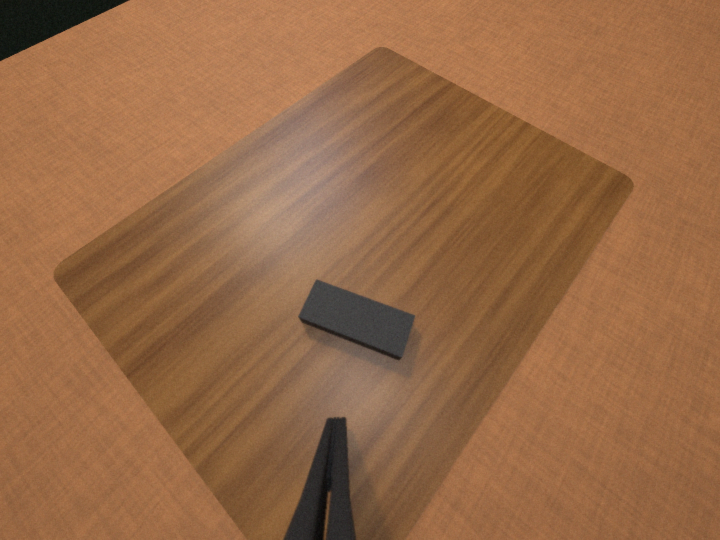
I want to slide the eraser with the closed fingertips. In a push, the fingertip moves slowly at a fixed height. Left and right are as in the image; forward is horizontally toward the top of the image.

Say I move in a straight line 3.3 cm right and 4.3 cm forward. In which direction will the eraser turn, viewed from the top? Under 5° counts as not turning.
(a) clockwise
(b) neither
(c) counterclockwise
c
